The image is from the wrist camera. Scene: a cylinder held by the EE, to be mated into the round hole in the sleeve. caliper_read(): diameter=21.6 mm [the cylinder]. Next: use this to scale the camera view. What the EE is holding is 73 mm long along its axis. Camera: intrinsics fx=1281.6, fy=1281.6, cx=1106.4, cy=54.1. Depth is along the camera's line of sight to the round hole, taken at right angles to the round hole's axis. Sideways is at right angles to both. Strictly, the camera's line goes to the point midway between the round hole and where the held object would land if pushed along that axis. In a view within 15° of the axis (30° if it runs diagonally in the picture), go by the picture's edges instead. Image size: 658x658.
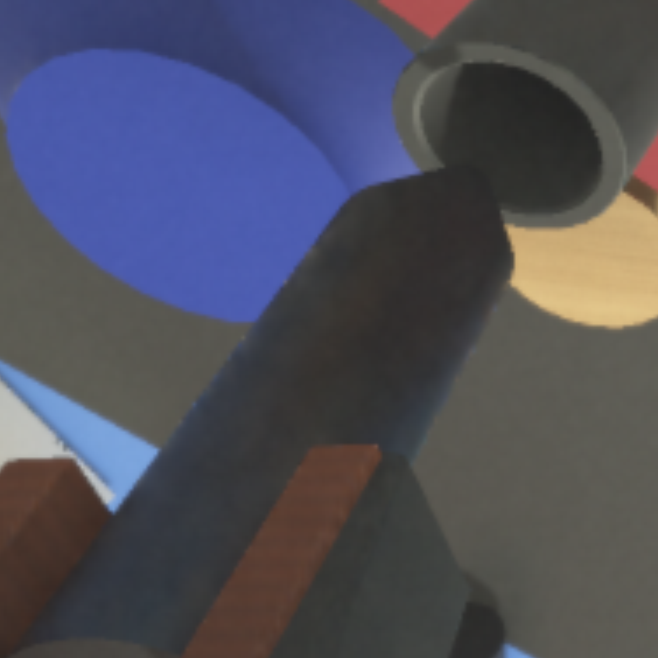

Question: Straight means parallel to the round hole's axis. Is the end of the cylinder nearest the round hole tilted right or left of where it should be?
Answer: left
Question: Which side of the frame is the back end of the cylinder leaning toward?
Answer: Right
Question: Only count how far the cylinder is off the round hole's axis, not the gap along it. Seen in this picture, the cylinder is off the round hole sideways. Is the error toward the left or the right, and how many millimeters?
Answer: Toward the left, 0.9 mm
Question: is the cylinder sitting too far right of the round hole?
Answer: no
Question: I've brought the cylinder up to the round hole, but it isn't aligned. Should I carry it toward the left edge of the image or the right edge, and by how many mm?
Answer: The right edge, 0.9 mm
